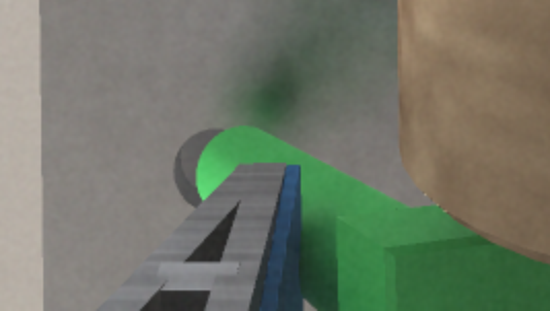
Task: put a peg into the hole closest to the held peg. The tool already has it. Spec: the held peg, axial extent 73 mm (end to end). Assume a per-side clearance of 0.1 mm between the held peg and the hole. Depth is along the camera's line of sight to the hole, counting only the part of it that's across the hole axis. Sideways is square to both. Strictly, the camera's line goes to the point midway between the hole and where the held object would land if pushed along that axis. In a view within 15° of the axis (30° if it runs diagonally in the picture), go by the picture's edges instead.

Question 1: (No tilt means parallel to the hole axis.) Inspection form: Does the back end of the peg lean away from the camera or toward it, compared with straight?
The back end leans 20° toward the camera.
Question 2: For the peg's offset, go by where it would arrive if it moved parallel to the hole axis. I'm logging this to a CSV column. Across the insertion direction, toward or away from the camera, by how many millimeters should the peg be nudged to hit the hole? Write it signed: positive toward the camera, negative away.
-4.6
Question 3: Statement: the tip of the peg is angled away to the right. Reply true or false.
false
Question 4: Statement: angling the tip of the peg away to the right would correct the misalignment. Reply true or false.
true
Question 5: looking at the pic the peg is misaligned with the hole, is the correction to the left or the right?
to the left
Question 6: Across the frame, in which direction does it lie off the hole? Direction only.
right
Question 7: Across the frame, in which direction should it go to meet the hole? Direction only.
left
